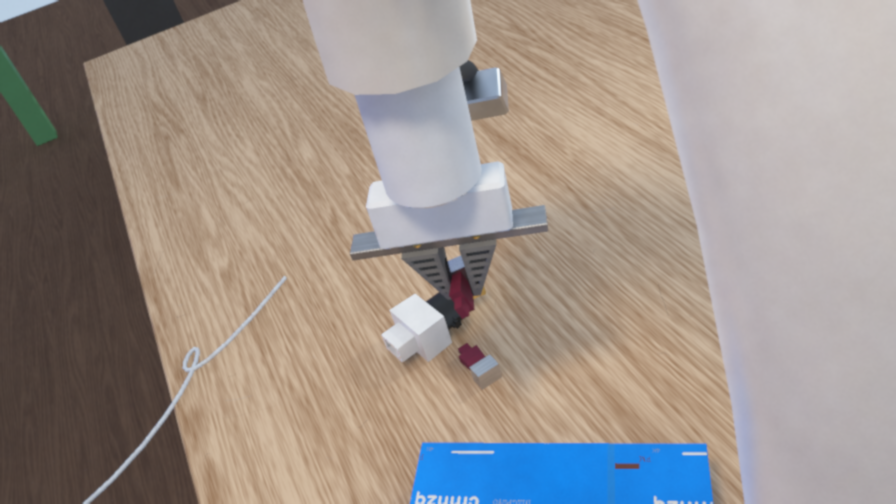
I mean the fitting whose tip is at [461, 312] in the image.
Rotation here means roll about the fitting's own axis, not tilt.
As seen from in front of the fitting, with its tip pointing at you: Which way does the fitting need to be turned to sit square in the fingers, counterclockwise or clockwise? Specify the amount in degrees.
18° clockwise
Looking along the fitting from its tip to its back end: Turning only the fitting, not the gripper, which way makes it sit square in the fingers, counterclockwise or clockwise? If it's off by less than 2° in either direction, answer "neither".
Clockwise
